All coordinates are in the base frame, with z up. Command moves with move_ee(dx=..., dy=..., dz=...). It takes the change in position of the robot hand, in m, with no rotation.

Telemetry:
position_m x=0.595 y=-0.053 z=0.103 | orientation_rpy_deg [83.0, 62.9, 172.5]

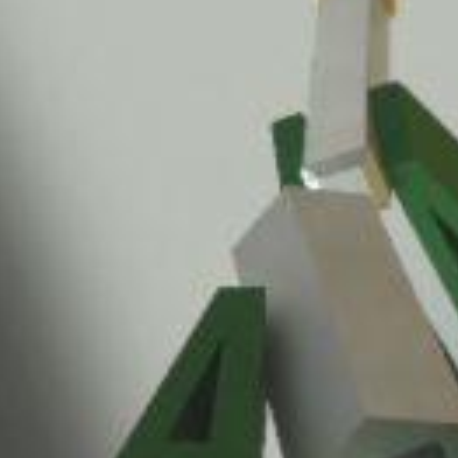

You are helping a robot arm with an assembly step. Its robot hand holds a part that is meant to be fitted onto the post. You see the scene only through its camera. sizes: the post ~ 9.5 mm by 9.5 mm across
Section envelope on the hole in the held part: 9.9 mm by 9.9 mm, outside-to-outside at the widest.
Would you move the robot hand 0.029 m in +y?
move_ee(dx=0.000, dy=0.029, dz=0.000)

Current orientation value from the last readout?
[83.0, 62.9, 172.5]
